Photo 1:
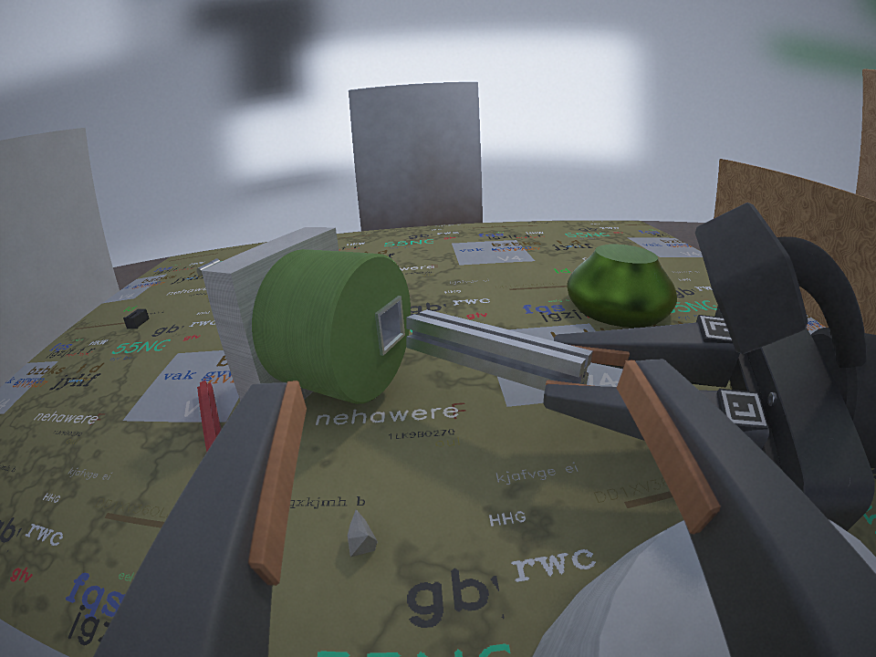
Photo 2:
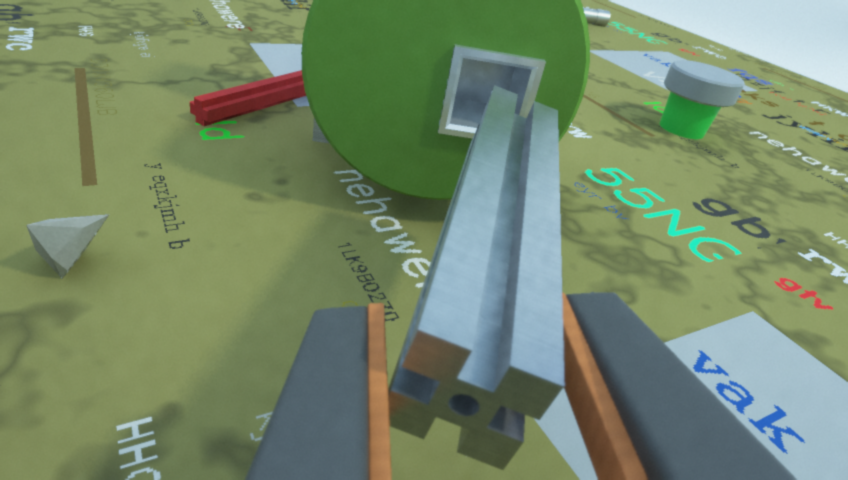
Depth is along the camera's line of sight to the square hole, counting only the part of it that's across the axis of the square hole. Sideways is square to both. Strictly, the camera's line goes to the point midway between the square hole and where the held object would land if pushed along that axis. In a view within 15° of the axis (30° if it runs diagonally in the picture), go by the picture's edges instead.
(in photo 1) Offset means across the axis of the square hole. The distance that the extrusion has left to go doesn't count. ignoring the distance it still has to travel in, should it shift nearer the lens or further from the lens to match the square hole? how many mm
nearer the lens, 5 mm

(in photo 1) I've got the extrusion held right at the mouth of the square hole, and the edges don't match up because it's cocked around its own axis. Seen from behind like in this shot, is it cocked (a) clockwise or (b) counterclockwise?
a

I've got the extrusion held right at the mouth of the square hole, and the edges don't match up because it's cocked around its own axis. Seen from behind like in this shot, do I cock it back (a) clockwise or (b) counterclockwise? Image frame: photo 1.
b

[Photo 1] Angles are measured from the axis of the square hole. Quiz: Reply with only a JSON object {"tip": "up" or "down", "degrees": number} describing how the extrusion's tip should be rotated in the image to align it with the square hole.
{"tip": "down", "degrees": 5.1}

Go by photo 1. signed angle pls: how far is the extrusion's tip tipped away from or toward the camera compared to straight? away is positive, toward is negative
+10.3°

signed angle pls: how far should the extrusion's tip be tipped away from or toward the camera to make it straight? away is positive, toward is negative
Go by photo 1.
-10.3°

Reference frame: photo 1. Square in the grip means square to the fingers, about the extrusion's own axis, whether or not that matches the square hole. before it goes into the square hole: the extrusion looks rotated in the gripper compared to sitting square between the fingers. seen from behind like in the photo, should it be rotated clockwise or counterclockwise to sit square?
counterclockwise

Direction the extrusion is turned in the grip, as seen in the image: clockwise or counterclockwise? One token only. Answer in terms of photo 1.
clockwise

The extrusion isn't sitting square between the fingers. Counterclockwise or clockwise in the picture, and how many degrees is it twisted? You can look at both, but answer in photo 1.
Clockwise, 18.5°
